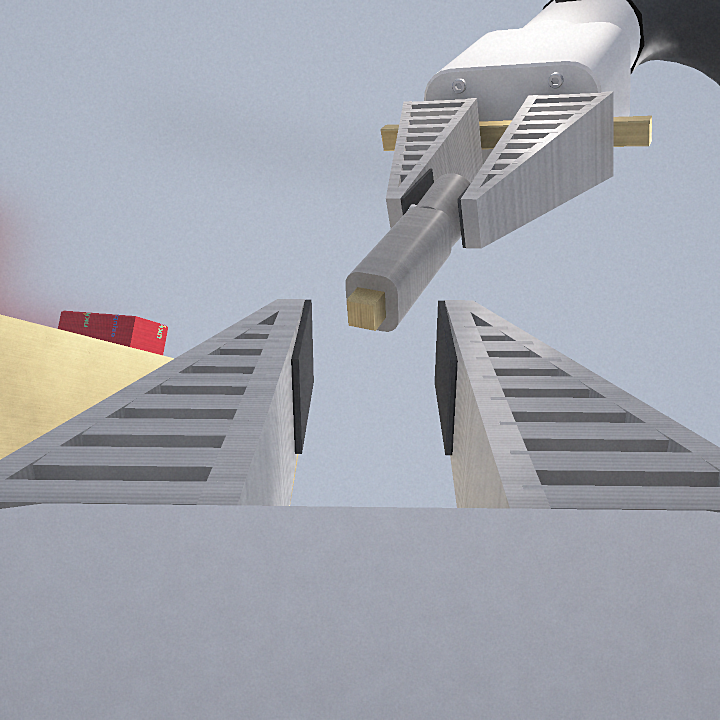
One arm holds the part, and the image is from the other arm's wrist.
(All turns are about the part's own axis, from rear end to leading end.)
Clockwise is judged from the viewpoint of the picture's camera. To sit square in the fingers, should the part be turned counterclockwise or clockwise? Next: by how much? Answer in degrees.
7.0° counterclockwise
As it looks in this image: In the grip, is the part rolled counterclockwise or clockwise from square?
Clockwise
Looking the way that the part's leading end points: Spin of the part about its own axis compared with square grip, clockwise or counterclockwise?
Counterclockwise
